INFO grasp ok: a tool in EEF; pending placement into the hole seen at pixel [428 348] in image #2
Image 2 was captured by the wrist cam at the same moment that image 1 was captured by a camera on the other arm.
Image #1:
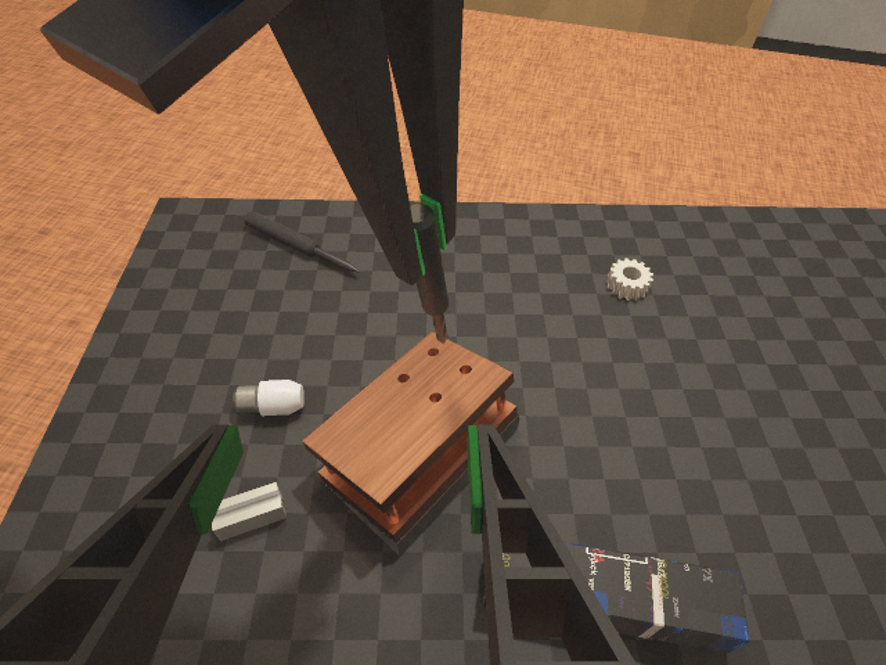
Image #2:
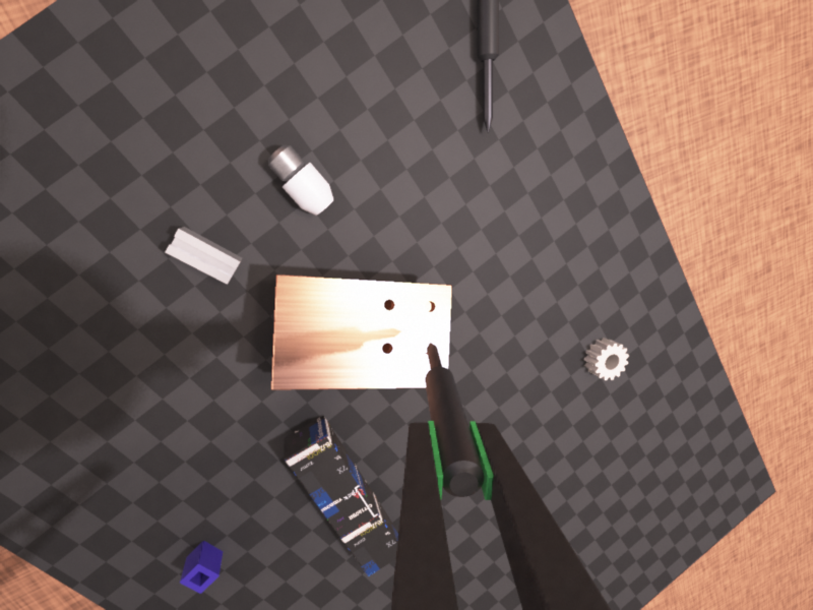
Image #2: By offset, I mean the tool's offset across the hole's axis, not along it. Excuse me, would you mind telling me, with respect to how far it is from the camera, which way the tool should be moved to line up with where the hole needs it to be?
Farther from the camera

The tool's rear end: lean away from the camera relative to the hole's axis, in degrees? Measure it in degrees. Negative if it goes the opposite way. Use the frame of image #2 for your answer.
-9

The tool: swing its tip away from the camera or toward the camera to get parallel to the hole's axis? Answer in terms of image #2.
Toward

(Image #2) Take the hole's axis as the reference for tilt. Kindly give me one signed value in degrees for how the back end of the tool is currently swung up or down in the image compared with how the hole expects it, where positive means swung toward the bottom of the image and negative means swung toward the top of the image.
+19°
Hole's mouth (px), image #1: x=465, y=369
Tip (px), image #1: x=443, y=343
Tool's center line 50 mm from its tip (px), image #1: x=432, y=289
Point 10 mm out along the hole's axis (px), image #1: x=463, y=355
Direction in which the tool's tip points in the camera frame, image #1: [0.09, 0.45, 0.89]
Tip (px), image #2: x=430, y=342
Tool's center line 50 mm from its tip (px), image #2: x=442, y=393
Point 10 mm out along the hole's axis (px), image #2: x=435, y=351
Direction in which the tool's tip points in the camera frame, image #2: [-0.02, -0.29, 0.96]
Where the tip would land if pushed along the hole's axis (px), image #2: x=417, y=339
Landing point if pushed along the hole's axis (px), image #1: x=449, y=373

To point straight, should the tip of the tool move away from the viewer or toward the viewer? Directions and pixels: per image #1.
toward
